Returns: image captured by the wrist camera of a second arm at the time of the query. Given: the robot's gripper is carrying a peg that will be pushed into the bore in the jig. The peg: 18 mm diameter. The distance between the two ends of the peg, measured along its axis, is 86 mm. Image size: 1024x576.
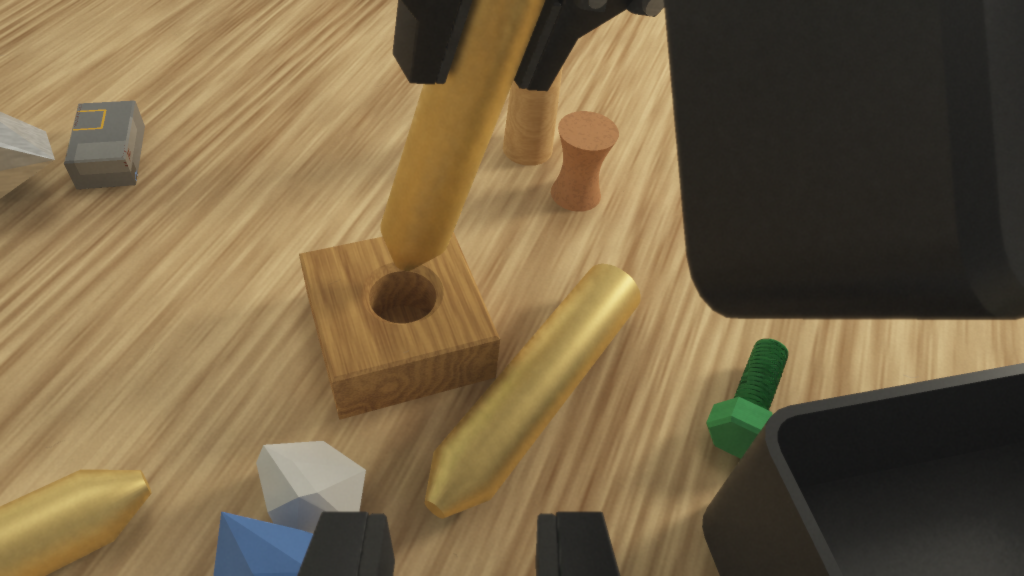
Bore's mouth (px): (402, 292)
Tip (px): (404, 262)
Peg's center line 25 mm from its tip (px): (429, 191)
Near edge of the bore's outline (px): (403, 318)
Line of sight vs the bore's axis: 39°
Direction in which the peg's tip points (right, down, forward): [-0.34, 0.67, 0.66]
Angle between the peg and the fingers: 0°
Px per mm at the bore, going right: 3.7
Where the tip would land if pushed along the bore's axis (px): (405, 280)
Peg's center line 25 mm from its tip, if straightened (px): (401, 194)

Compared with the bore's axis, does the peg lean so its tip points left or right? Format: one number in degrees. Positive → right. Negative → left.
-16

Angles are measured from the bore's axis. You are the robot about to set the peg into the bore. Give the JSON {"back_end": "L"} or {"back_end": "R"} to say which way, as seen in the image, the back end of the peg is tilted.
{"back_end": "R"}

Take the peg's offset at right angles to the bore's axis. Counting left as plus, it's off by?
-1 mm

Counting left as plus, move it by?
1 mm

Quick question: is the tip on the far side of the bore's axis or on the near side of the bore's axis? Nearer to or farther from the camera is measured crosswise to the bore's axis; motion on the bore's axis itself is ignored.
Far side

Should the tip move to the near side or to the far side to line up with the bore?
Near side

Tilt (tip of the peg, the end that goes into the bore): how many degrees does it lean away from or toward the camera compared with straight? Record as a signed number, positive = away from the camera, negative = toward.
-4°
